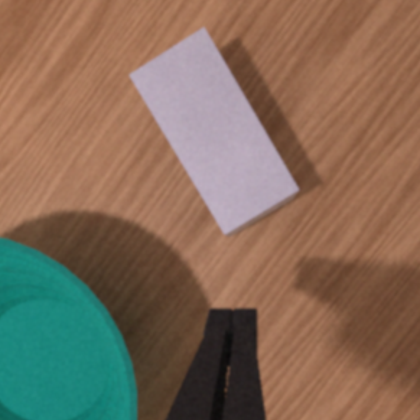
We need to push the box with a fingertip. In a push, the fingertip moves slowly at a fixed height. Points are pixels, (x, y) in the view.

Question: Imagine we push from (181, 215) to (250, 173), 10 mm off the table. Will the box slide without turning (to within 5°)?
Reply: No.

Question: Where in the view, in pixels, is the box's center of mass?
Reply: (218, 142)
